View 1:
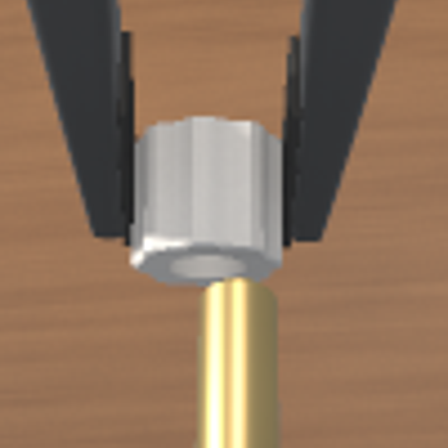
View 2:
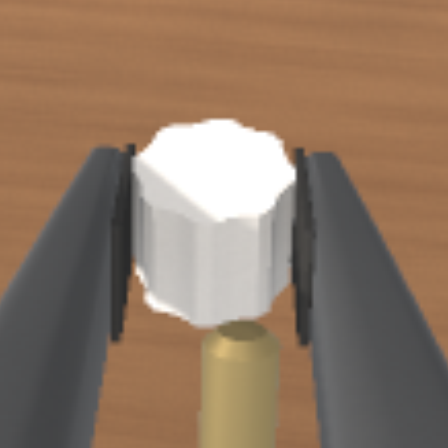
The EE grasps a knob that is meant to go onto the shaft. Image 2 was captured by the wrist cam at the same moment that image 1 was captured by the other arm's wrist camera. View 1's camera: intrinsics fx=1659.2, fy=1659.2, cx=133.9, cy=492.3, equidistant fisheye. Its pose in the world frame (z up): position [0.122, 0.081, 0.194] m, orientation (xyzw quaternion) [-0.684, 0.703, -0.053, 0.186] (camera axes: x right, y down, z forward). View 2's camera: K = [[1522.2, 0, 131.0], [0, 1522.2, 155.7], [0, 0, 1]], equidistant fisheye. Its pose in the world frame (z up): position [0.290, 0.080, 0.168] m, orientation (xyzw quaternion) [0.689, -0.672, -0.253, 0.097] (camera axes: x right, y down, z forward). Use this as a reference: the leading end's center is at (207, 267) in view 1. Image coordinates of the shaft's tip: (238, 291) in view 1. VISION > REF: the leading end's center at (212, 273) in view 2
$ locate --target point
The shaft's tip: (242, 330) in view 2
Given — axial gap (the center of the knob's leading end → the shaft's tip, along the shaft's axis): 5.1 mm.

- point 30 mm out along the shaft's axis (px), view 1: (238, 81)
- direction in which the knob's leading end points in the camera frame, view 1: [-0.01, 0.99, -0.16]
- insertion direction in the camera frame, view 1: [-0.04, 0.87, -0.49]
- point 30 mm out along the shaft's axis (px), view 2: (251, 48)
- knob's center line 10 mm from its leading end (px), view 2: (213, 201)
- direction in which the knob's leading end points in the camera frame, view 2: [0.03, 0.77, 0.63]
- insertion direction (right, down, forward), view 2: [-0.01, 0.95, 0.32]
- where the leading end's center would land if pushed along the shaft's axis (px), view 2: (211, 318)
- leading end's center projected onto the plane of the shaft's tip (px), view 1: (207, 306)

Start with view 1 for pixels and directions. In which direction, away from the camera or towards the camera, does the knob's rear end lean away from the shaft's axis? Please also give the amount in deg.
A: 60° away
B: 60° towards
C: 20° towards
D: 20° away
C

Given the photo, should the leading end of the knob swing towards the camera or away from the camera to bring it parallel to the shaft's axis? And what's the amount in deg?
towards, 20°

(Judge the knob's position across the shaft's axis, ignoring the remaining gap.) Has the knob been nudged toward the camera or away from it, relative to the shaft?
Away from it

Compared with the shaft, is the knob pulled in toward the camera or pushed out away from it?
Pushed out

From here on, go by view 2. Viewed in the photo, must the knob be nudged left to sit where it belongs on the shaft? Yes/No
No

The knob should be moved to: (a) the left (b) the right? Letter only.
b
